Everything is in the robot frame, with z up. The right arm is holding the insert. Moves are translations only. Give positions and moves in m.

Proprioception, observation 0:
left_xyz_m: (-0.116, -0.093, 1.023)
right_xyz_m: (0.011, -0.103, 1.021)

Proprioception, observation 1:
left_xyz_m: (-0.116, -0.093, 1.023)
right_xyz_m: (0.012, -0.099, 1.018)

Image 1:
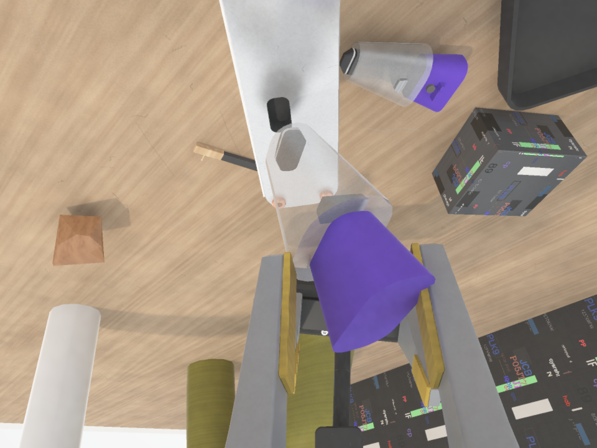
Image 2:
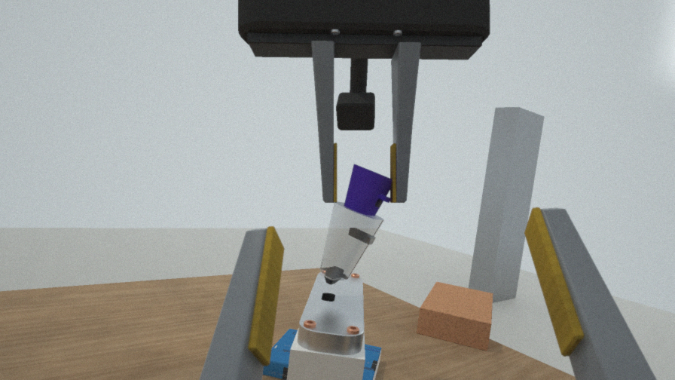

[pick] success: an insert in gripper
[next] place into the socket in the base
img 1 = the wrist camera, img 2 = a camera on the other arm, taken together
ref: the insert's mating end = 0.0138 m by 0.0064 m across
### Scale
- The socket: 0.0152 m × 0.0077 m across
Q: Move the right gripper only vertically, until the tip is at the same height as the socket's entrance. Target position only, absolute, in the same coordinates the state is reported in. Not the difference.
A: (0.012, -0.099, 1.009)
